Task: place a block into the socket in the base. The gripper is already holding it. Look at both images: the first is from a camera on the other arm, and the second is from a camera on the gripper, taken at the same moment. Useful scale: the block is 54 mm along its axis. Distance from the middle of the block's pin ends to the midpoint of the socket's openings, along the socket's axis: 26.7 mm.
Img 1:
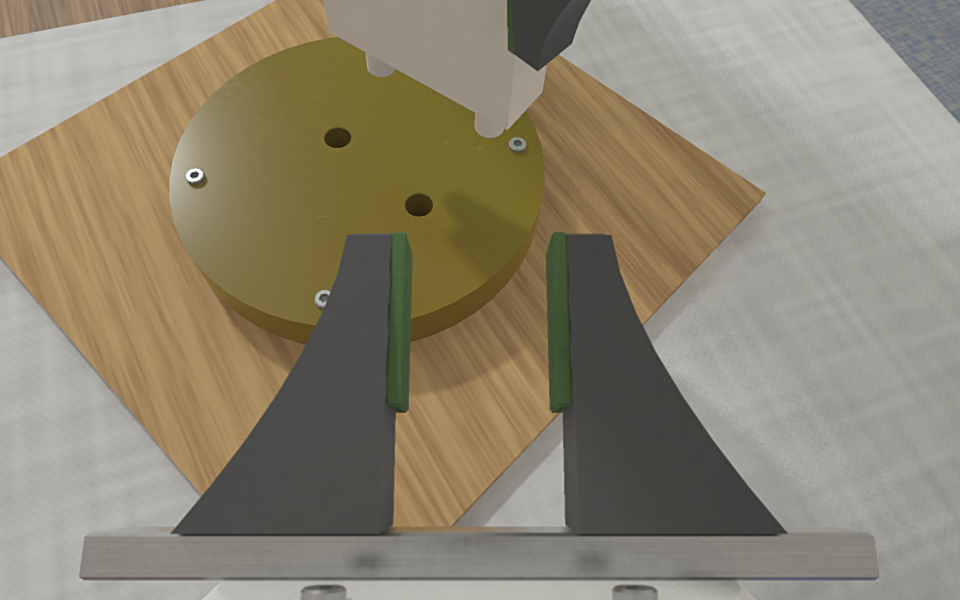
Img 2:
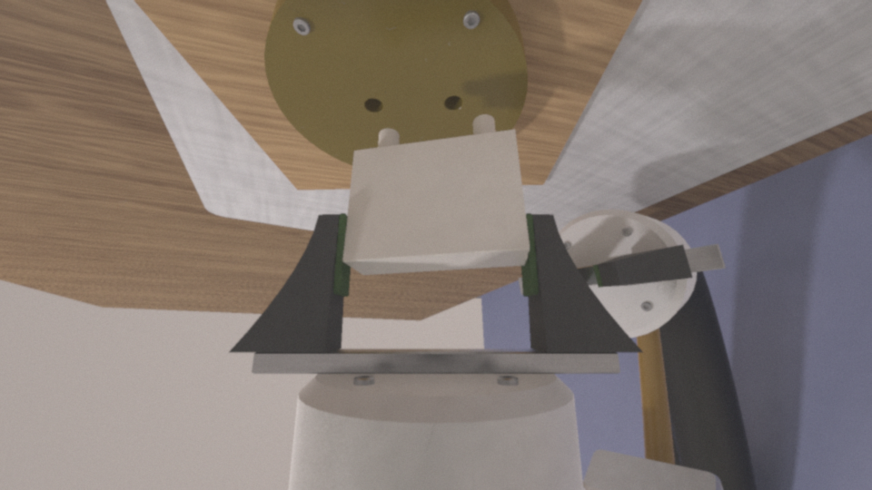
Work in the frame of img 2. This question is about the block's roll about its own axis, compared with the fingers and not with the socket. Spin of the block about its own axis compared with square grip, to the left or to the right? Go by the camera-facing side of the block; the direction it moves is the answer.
left

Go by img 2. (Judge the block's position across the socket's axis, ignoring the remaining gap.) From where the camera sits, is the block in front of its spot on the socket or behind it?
in front

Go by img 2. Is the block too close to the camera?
Yes.

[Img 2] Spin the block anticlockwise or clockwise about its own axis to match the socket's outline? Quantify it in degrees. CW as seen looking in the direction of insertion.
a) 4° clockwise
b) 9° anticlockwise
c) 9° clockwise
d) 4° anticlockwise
c

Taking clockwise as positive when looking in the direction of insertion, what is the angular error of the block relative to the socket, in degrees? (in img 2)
-9°

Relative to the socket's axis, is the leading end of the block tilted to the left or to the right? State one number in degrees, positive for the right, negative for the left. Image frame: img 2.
0

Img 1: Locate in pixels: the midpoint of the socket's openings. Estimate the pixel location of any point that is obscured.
(377, 170)

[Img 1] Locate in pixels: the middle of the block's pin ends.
(434, 97)

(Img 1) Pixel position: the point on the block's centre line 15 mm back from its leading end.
(433, 53)

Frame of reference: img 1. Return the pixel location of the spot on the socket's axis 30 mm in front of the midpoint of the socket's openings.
(366, 96)

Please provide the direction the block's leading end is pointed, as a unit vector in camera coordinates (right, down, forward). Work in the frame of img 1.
[-0.04, 0.48, 0.87]

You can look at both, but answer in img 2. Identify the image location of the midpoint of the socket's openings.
(413, 104)

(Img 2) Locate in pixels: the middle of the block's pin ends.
(435, 127)

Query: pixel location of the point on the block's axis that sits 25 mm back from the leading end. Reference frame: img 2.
(435, 184)

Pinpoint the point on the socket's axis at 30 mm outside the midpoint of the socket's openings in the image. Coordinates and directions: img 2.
(412, 159)

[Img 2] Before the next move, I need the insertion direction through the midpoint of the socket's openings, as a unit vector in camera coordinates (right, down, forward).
[0.00, -0.93, 0.36]

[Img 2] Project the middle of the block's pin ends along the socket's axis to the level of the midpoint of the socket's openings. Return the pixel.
(434, 76)

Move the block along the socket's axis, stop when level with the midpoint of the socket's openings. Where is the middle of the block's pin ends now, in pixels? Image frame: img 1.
(436, 162)
